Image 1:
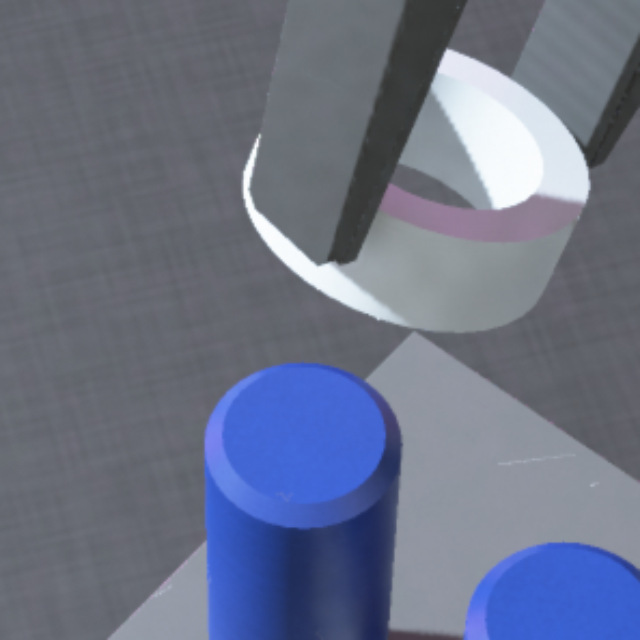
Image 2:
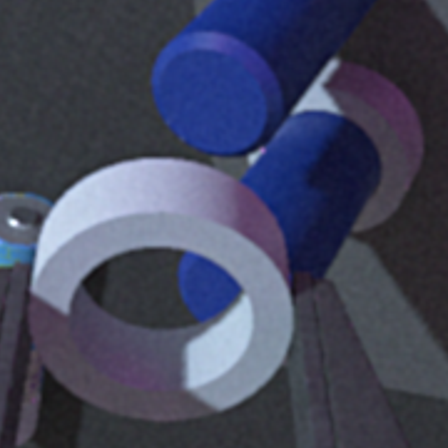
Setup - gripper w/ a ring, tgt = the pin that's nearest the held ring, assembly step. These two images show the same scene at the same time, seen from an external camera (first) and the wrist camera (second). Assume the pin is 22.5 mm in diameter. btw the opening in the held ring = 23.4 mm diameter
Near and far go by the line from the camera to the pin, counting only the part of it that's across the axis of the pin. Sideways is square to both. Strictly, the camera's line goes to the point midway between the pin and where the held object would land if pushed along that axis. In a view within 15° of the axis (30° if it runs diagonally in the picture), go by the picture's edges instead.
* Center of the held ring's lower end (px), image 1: [395, 227]
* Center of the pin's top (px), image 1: [303, 434]
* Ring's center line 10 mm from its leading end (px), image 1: [428, 151]
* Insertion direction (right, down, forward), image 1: [0.02, 0.53, 0.85]
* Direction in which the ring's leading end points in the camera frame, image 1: [-0.29, 0.70, 0.65]
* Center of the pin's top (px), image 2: [211, 101]
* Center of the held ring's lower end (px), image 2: [161, 262]
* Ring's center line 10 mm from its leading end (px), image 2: [160, 310]
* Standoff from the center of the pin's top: 36.0 mm
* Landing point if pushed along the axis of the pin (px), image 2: [257, 138]
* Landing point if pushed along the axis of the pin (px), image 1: [383, 420]
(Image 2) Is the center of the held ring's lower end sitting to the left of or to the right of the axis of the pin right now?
Right
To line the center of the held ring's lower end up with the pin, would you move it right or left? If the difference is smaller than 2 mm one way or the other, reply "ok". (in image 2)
Left
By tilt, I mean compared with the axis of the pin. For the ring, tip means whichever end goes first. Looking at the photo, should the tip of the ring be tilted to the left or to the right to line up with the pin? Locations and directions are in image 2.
To the right.
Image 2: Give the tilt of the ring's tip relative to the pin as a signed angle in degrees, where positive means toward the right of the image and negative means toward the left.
-20°
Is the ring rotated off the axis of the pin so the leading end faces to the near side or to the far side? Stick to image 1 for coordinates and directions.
Near side
